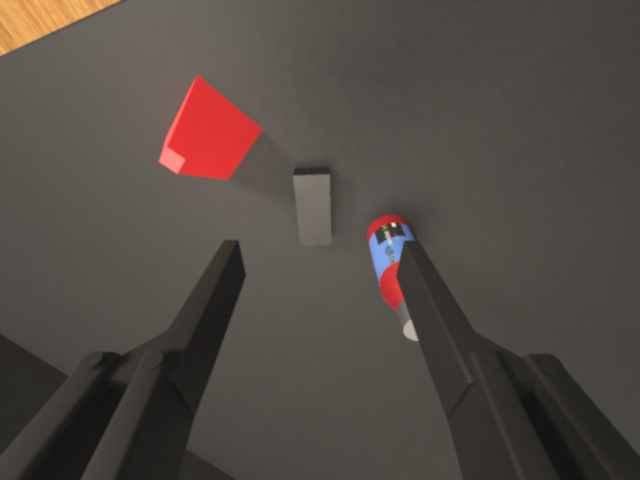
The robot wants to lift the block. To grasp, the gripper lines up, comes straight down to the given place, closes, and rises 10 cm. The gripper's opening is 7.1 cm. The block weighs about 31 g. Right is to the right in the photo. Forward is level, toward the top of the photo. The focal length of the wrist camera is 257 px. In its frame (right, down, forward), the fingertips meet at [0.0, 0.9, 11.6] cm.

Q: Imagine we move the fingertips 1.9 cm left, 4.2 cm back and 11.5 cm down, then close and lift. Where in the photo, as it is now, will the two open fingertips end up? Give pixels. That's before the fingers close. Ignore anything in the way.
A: [262, 216] and [339, 216]

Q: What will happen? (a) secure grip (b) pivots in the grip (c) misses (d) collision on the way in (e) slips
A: a

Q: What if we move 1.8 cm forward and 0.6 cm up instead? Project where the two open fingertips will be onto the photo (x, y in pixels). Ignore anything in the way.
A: [230, 232] and [411, 233]

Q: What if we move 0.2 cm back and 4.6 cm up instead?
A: [205, 359] and [436, 360]
